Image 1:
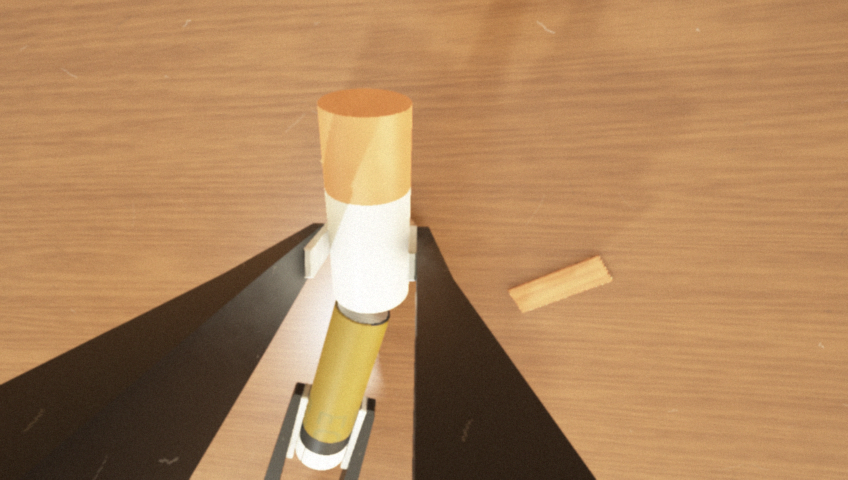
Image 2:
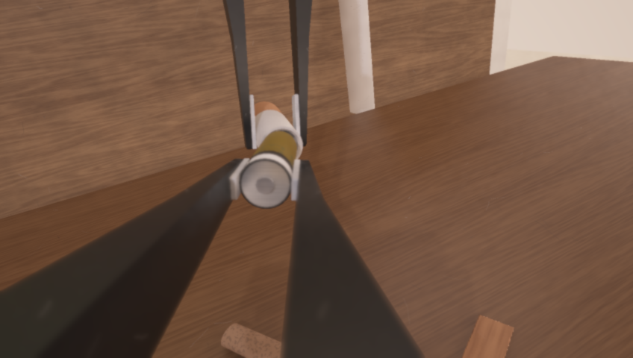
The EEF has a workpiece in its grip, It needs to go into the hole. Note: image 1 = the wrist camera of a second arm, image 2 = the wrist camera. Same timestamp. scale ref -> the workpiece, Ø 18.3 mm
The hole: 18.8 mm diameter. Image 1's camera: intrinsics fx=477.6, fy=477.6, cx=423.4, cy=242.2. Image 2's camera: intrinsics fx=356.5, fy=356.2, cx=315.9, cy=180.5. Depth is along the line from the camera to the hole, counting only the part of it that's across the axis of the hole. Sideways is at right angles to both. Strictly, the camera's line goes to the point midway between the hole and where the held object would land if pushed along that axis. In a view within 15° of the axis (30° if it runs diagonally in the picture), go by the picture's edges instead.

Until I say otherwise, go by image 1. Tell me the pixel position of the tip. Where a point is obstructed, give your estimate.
[363, 307]
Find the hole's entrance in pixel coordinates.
[371, 288]
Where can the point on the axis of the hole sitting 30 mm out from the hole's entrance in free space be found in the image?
[373, 354]
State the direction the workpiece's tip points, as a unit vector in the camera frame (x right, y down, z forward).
[0.30, -0.87, -0.39]
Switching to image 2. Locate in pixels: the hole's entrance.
[281, 147]
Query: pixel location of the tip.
[279, 148]
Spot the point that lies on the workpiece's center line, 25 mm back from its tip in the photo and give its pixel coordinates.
[275, 159]
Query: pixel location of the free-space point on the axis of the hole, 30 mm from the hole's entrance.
[294, 168]
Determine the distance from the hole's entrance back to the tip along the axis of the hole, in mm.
7
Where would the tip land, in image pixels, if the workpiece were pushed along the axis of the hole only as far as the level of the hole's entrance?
[277, 144]
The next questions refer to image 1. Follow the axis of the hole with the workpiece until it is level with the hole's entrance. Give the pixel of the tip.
[362, 291]
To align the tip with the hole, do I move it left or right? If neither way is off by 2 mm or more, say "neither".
Right
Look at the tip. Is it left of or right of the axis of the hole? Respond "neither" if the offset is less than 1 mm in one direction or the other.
Left
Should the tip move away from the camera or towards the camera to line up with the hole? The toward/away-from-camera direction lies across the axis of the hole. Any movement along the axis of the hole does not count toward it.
Away
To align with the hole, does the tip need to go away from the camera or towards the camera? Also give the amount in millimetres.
2 mm away
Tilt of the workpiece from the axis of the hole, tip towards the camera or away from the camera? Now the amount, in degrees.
7 degrees away
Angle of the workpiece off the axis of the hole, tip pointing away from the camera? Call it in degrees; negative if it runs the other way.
7
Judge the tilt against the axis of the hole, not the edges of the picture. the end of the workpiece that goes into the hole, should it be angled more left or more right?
left
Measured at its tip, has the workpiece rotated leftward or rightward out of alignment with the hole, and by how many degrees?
Rightward, 16°
